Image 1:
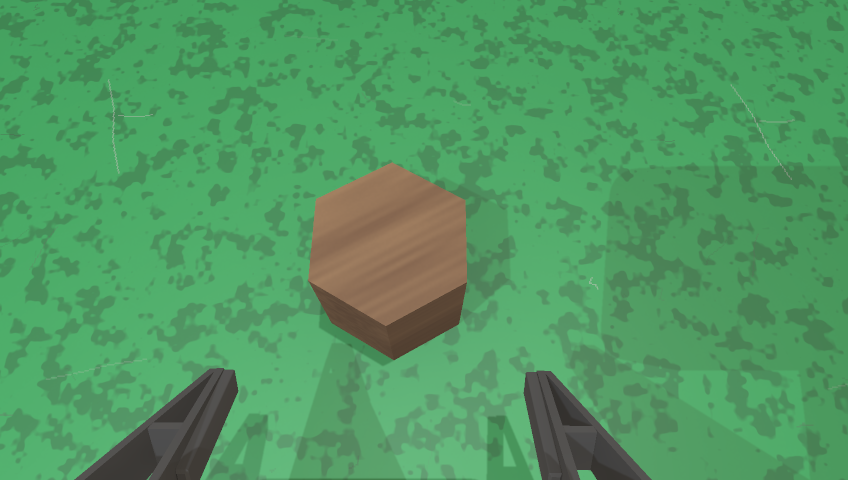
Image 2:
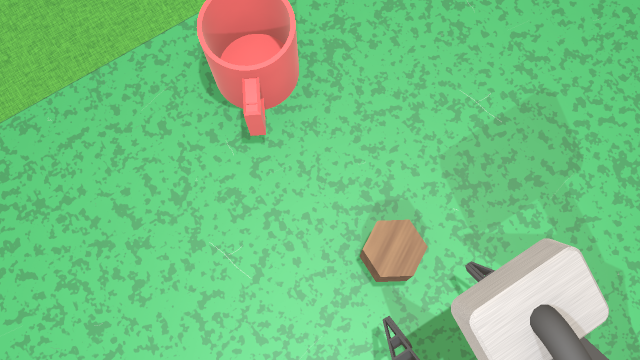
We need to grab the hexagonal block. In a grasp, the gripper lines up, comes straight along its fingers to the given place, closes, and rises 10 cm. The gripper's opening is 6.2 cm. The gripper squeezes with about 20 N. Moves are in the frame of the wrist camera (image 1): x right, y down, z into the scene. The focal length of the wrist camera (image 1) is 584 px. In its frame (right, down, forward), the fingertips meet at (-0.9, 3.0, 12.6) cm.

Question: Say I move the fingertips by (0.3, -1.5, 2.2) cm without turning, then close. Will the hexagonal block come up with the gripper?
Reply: No

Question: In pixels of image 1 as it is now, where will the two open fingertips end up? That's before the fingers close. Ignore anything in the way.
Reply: (278, 298) and (522, 300)
